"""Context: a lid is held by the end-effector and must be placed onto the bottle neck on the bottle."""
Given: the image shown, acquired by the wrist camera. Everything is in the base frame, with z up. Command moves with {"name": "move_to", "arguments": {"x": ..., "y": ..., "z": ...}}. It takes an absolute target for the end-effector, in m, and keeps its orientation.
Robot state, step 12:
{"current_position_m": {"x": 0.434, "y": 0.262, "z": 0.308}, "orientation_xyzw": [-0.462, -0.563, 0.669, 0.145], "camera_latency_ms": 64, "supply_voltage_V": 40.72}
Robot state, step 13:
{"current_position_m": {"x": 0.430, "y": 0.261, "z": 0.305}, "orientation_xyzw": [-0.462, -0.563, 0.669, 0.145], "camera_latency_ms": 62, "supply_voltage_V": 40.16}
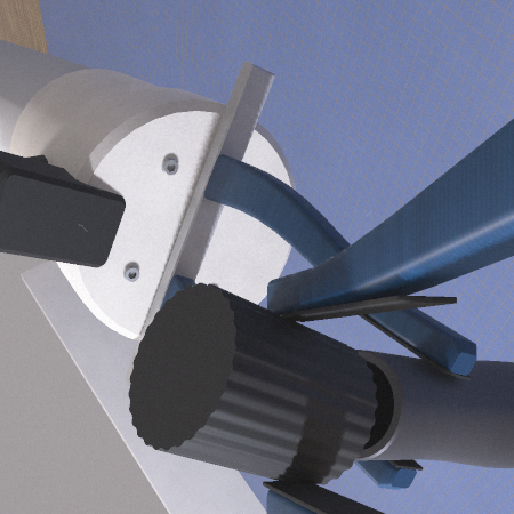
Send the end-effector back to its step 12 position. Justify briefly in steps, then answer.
Now at {"x": 0.430, "y": 0.261, "z": 0.305}
Move by {"x": 0.004, "y": 0.001, "z": 0.003}
x: 0.430 + 0.004 = 0.434
y: 0.261 + 0.001 = 0.262
z: 0.305 + 0.003 = 0.308
So: {"name": "move_to", "arguments": {"x": 0.434, "y": 0.262, "z": 0.308}}
